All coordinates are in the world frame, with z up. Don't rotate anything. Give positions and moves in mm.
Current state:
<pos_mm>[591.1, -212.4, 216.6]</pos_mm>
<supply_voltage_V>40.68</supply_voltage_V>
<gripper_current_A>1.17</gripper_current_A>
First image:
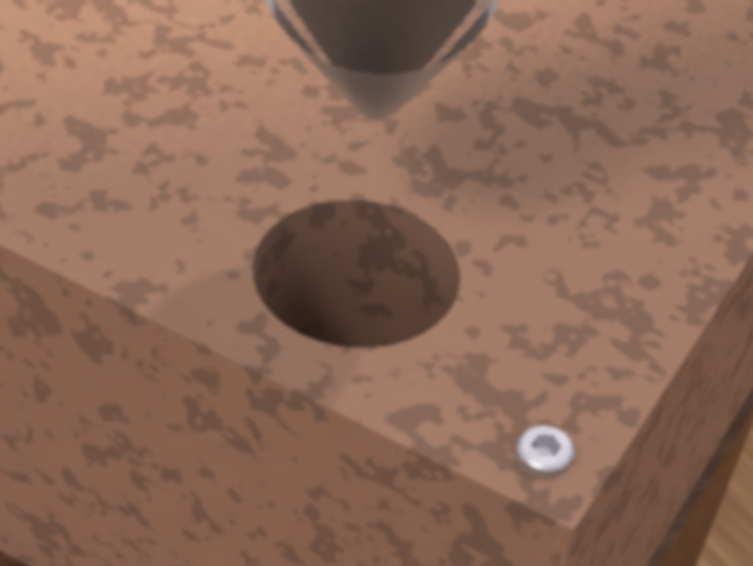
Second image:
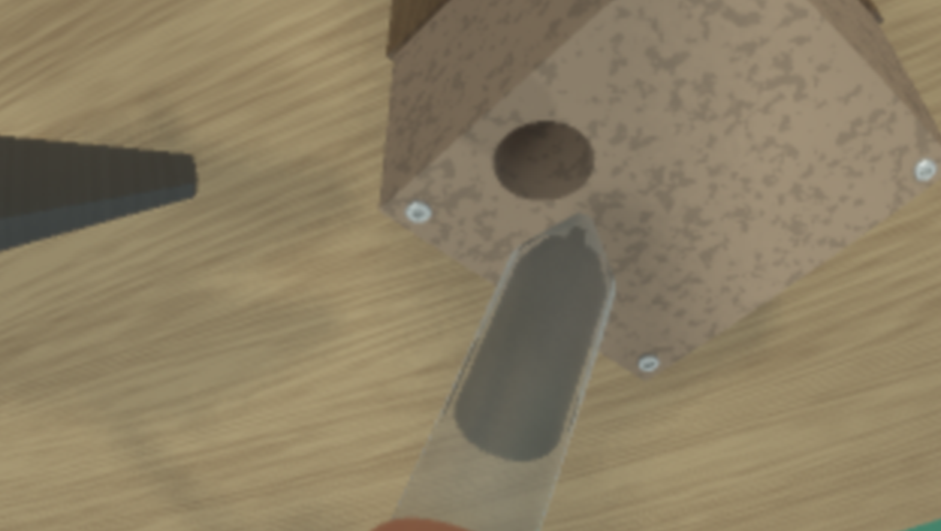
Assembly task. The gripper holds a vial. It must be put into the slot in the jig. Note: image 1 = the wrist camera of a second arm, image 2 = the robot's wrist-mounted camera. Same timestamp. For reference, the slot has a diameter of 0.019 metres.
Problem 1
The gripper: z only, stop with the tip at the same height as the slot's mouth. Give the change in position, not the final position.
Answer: [0.0, 0.0, -14.7]
